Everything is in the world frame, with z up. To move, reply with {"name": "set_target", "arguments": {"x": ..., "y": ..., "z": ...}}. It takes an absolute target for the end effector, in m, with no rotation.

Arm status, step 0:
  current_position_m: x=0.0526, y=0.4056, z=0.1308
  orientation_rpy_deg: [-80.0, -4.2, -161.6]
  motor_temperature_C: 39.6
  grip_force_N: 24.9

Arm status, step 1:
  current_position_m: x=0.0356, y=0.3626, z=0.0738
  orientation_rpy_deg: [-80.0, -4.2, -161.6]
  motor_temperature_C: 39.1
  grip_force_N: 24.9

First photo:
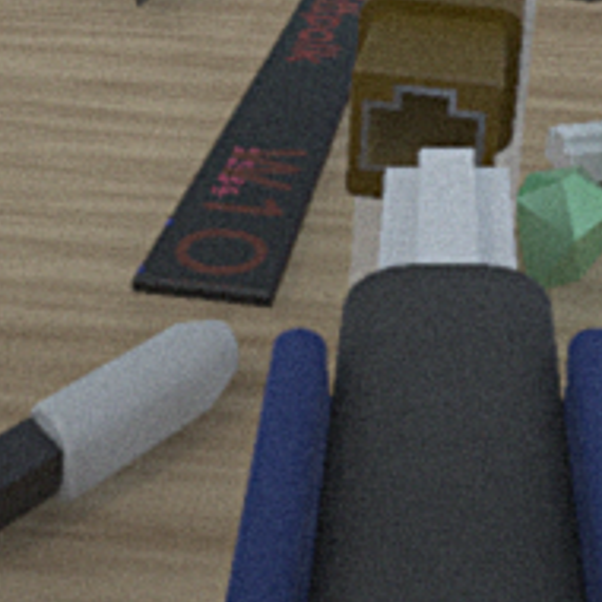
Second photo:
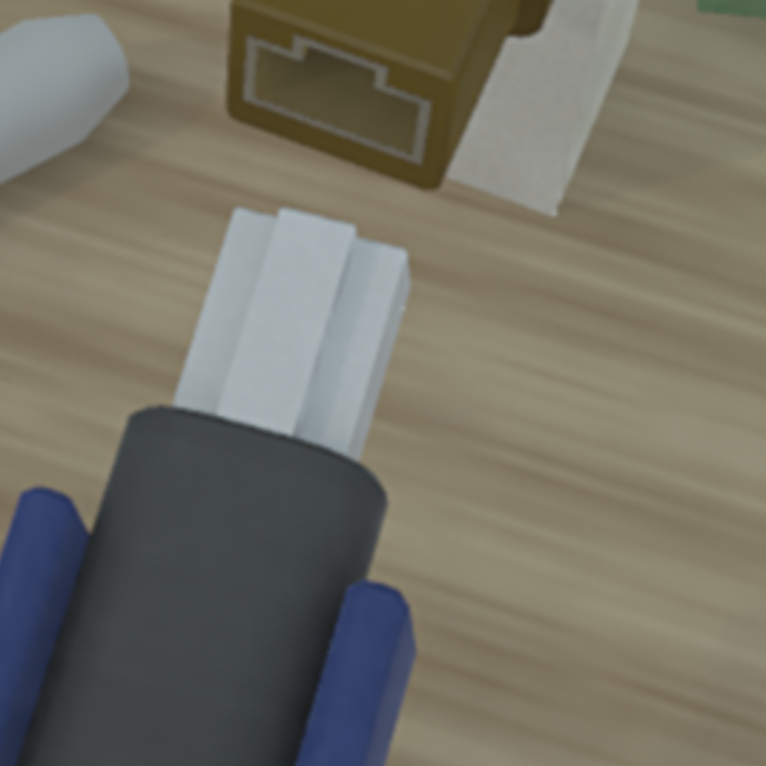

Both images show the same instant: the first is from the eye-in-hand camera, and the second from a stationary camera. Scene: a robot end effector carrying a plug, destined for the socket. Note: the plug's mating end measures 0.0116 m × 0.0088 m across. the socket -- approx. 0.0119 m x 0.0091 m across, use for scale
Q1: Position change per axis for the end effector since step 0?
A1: x=-0.0170, y=-0.0430, z=-0.0570
